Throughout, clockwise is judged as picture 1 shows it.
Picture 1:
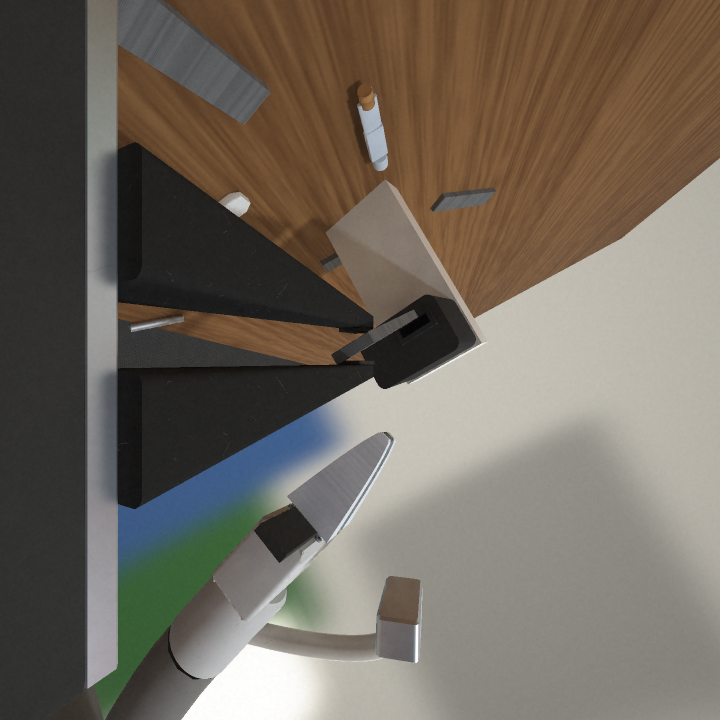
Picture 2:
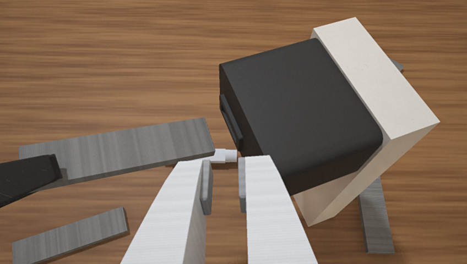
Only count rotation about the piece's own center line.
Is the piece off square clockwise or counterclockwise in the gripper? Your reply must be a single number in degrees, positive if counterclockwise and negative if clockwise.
28

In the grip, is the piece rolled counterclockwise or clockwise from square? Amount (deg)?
counterclockwise, 28 degrees
